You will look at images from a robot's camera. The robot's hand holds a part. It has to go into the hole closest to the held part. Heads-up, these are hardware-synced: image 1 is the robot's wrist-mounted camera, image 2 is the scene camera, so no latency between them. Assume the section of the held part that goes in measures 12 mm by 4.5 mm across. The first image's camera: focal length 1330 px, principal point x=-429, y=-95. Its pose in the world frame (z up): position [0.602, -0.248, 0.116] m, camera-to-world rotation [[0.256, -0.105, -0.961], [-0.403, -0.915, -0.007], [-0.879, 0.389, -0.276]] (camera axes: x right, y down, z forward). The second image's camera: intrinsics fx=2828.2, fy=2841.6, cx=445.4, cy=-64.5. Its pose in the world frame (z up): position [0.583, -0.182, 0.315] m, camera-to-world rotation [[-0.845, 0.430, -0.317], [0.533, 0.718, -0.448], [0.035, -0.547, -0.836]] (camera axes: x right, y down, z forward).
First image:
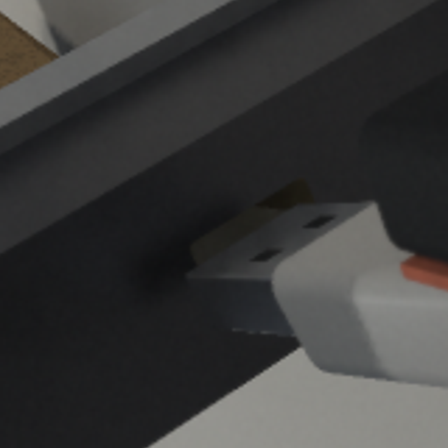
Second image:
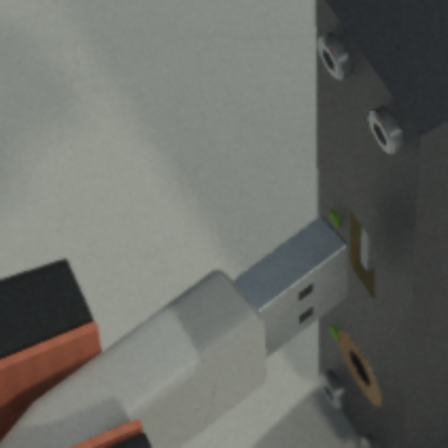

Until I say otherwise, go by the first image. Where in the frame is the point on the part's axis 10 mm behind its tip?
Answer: x=354, y=267
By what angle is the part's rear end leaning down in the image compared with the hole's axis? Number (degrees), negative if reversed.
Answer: -7.0
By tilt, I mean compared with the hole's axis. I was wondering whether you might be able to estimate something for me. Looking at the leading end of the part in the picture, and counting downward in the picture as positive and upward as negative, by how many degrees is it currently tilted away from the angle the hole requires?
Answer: +7.0°
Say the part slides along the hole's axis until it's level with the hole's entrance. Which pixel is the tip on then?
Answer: x=223, y=258
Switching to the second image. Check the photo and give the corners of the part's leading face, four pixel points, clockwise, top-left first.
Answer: x=320, y=213, x=349, y=244, x=348, y=296, x=321, y=266
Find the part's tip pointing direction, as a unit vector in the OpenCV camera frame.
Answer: [0.76, -0.53, 0.38]
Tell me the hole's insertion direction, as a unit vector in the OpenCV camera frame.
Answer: [0.85, -0.43, 0.32]
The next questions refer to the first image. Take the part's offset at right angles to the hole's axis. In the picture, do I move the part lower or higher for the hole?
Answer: Move it higher in the picture.
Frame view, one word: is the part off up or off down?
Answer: down
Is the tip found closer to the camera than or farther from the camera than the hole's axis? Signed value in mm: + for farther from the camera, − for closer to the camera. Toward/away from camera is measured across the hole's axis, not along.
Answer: -3.1
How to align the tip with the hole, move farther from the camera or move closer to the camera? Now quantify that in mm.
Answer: 3.1 mm farther
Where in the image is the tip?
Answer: x=255, y=265
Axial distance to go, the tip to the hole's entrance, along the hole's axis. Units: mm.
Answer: 3.4 mm
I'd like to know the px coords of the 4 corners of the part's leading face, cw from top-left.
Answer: x=182, y=274, x=297, y=203, x=327, y=256, x=212, y=330
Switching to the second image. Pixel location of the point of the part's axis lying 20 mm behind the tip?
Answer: x=181, y=371
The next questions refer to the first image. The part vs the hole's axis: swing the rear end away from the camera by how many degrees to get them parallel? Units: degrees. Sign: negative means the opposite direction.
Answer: 4.8
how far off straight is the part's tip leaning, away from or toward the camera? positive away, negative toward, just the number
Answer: +4.8°
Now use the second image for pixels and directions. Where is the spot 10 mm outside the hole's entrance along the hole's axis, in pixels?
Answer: x=279, y=301
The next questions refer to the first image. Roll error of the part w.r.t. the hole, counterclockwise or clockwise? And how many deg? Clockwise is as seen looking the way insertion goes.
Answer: 0.0°
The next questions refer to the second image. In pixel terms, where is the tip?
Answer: x=335, y=255
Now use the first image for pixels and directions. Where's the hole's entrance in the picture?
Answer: x=259, y=237
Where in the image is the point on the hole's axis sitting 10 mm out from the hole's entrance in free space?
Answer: x=363, y=256
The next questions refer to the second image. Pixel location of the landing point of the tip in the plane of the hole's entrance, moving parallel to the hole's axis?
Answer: x=363, y=240
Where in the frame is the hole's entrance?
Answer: x=362, y=256
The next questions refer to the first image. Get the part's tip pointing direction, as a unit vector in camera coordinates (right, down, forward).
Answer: [-0.20, 0.24, 0.95]
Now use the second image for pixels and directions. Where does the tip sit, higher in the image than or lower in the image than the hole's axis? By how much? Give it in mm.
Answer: 1.4 mm higher
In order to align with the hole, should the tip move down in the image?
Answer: yes
